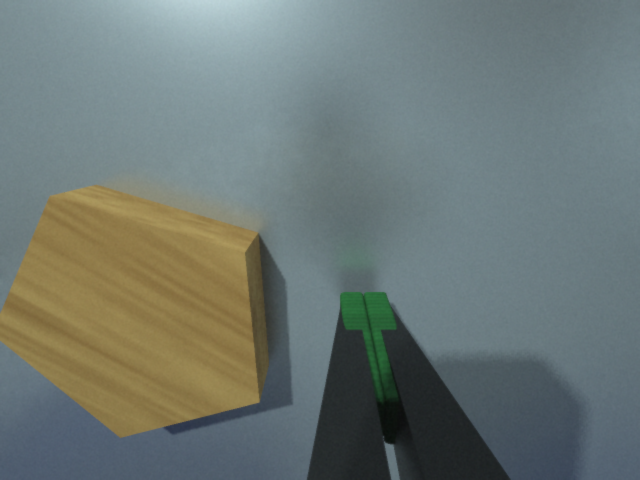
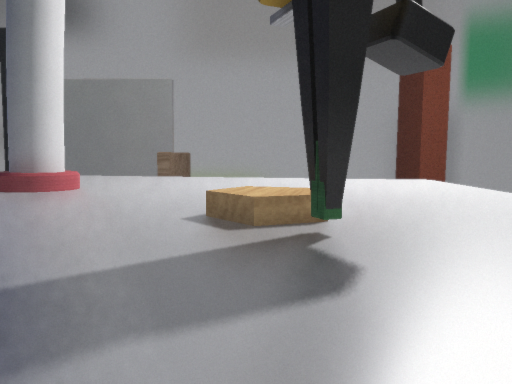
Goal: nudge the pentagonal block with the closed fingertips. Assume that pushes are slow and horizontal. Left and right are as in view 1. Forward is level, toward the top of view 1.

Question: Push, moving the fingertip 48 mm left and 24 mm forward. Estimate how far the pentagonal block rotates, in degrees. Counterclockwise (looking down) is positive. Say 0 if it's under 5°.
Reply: 24

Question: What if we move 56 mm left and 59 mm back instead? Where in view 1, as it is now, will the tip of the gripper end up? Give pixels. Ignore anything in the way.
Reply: [204, 444]
